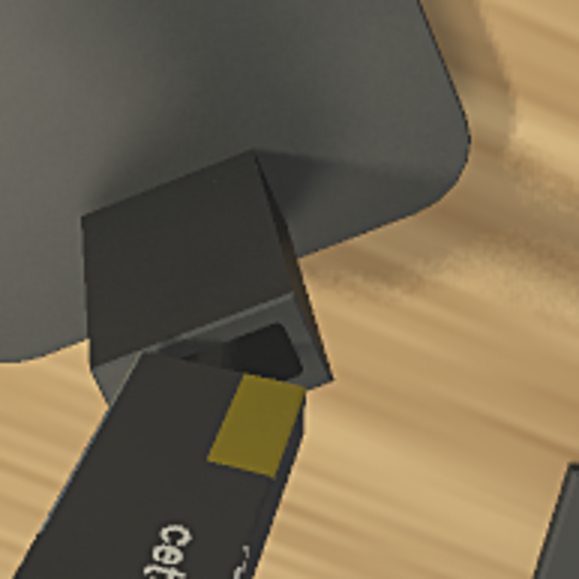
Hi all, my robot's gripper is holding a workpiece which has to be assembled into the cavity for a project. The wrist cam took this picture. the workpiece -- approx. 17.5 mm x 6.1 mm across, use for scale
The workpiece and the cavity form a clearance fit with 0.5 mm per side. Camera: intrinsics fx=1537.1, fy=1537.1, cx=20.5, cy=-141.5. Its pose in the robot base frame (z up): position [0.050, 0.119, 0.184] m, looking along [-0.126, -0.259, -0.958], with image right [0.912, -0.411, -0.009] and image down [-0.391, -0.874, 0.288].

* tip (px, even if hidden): [221, 390]
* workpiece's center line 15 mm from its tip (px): [180, 480]
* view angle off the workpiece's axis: 36.8°
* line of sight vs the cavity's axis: 35.8°
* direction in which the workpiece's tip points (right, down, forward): [0.37, -0.25, 0.89]
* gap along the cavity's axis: 5.3 mm
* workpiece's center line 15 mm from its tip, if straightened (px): [240, 489]
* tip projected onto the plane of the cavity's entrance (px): [215, 359]
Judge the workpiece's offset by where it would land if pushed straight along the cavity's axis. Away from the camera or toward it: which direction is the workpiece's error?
Toward the camera.
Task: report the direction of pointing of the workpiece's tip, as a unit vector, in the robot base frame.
[0.33, -0.16, -0.93]
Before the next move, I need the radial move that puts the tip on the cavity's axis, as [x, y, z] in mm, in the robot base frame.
[-1.1, -1.9, 0.0]
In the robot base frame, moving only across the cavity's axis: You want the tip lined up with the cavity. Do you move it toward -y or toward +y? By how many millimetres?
1.9 mm -y
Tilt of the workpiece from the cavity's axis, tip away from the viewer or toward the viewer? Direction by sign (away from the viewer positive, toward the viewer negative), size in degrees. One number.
5.1
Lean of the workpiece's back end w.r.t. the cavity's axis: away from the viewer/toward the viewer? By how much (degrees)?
5.1° toward
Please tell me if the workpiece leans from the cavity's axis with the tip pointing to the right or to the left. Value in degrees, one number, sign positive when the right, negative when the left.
20.8
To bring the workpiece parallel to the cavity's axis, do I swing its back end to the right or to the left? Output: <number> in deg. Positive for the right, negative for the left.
20.8
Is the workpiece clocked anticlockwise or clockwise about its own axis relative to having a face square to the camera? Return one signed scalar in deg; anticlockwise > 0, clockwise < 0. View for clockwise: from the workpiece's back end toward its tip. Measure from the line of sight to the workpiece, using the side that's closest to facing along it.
18.8
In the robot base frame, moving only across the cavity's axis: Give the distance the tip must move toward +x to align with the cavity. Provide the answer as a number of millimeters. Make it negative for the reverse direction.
-1.1
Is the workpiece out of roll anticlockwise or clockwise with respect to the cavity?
clockwise
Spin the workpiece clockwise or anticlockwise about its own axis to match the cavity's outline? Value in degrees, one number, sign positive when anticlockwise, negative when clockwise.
23.6
